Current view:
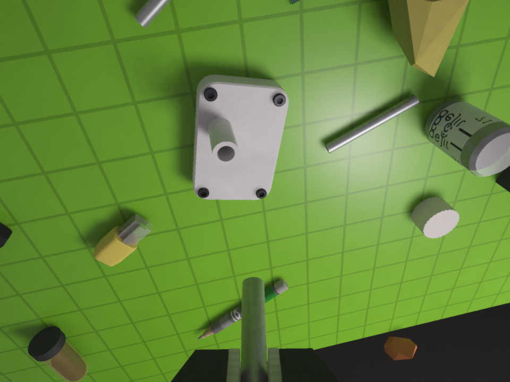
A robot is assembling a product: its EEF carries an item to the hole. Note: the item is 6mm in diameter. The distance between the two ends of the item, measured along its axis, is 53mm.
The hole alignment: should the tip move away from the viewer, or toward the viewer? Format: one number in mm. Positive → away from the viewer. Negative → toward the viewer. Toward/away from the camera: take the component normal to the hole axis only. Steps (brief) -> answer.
Tip at [253, 283], hole at [226, 153]
Gap along the axis ≈ 63.1 mm
Pushed straight in, it lands at [226, 165]
Its miss has a component of 11.4 px away from the viewer
Scale that way ≈ 2.05 px/mm
Offset = 11.4 / 2.05 = 5.6 mm
Answer: -5.6
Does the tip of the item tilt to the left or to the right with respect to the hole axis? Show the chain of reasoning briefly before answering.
Tip at [253, 283]
20 mm back along its center line: [254, 359]
If it were straight, that would be at [268, 354]
The difference has a component of 15.7 px to the left
At about 4.44 px/mm, that's 15.7 / 4.44 = 3.5 mm
Its rear end leans asin(3.5 / 20) = 10° that way, so its tip points to the right
Answer: Right
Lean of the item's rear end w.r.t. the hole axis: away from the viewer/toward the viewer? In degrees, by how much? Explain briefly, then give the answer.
Tip at [253, 283]
20 mm back along its center line: [254, 359]
If it were straight, that would be at [268, 354]
The difference has a component of 2.2 px away from the viewer
At about 2.23 px/mm, that's 2.2 / 2.23 = 1.0 mm
Its rear end leans asin(1.0 / 20) = 3° that way, so its tip points toward the viewer
Answer: 3 degrees away
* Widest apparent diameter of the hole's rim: 18 px
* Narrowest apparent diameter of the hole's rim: 15 px
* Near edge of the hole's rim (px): [224, 146]
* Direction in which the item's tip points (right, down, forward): [-0.01, -0.64, 0.77]
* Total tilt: 11 degrees
